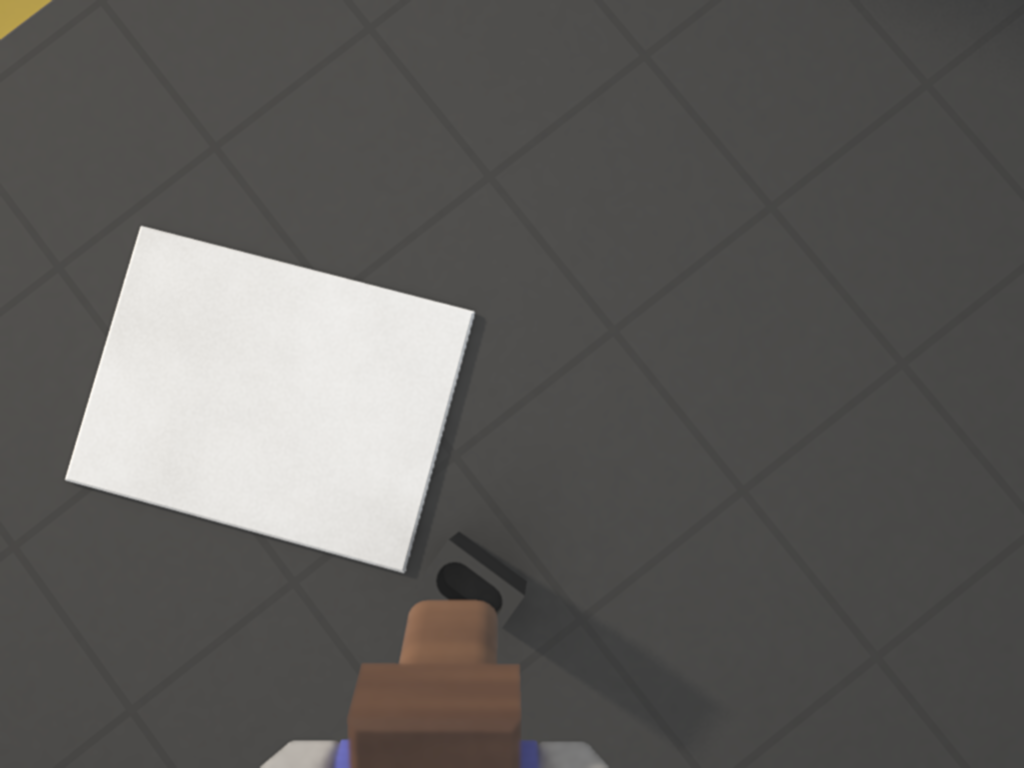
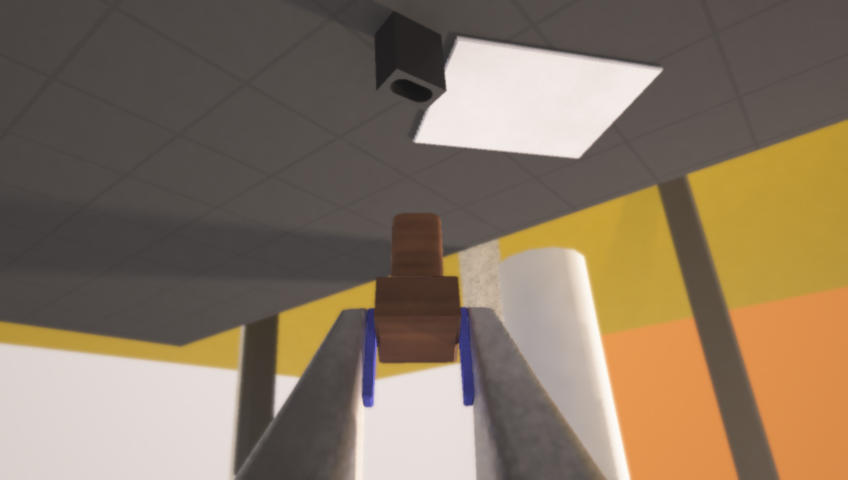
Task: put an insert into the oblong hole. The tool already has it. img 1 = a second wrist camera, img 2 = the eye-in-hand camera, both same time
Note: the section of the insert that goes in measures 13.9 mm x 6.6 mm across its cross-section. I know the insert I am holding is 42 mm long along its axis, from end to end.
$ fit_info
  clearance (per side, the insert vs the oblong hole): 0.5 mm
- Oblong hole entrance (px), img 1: (469, 591)
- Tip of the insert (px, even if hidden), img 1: (453, 616)
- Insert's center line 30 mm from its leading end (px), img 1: (441, 734)
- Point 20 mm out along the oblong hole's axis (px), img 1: (460, 606)
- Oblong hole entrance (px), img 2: (411, 91)
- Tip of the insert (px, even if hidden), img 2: (416, 219)
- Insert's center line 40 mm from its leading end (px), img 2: (417, 337)
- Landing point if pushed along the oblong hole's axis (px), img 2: (408, 95)
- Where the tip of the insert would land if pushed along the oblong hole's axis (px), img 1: (474, 581)
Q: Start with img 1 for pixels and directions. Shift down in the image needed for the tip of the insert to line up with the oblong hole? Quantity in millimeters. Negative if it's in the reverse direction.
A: 2.0
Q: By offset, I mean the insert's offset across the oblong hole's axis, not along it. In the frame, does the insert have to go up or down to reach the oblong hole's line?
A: It has to go down in the frame.
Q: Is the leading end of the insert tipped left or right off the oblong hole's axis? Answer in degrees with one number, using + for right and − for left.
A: -2.4
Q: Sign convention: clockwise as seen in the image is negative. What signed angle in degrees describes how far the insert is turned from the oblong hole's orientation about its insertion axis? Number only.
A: 34.9
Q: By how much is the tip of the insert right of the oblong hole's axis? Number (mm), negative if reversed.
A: 1.0
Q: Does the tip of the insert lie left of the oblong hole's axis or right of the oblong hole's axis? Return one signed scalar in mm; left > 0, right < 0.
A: -1.0
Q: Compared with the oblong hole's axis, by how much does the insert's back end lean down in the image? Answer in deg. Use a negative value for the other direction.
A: 19.7
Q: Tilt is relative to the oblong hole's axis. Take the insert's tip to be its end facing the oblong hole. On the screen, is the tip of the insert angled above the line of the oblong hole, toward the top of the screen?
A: Yes
